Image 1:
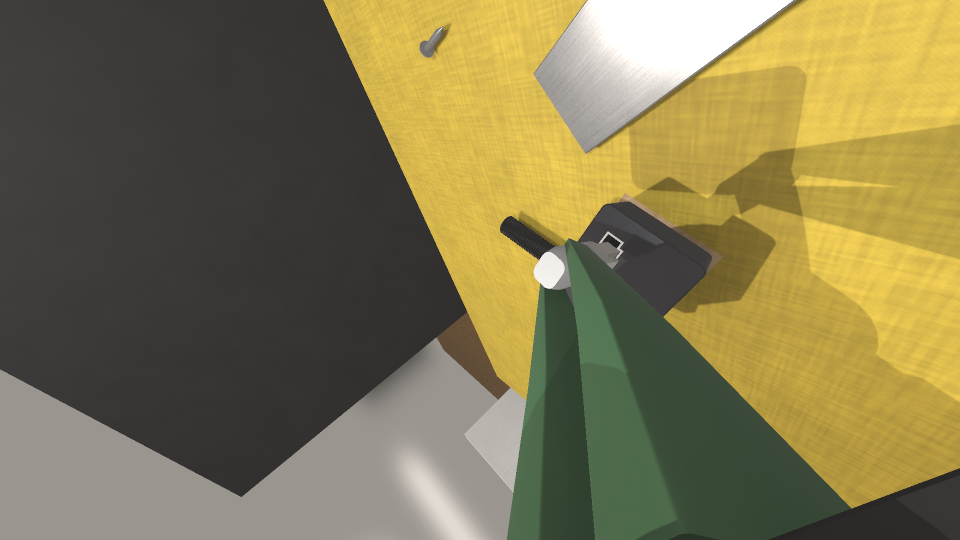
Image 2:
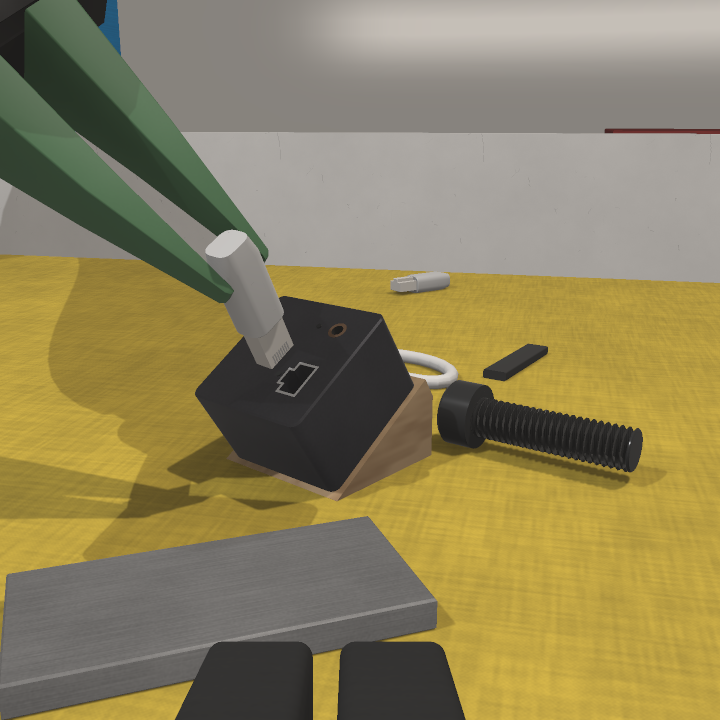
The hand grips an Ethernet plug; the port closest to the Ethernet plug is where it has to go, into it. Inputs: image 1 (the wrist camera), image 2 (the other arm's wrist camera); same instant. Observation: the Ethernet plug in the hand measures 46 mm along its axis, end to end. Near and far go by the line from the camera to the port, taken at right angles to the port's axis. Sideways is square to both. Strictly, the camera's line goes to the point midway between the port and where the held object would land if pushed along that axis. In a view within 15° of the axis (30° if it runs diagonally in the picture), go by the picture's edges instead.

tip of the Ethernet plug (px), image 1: (606, 256)
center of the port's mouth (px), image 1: (606, 248)
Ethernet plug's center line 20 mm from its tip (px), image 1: (584, 261)
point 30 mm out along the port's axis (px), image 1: (583, 259)
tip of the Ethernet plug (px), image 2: (275, 354)
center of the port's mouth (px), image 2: (297, 379)
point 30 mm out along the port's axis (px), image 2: (258, 312)
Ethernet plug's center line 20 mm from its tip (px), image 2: (255, 309)
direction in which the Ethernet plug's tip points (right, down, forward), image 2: [0.24, 0.69, 0.68]
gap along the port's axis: 11 mm
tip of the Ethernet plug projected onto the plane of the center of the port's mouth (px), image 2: (288, 377)
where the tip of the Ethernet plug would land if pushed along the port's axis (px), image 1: (613, 253)
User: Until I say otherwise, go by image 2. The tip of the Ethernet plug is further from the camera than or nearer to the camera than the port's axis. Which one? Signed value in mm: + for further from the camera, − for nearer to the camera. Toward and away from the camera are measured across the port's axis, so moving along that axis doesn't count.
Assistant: 3
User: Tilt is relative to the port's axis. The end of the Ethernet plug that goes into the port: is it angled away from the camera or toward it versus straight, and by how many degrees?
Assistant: Away from the camera, 5°
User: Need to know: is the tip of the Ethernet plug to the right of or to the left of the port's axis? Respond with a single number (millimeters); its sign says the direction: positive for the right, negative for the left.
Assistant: -2
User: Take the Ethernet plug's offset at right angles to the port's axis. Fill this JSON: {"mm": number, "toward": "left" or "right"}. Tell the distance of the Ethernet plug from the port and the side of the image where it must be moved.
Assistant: {"mm": 2, "toward": "right"}
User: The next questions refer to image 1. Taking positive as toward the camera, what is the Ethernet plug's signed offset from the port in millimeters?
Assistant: +2 mm
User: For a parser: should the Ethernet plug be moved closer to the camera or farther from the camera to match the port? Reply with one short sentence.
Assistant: It should be moved farther from the camera.
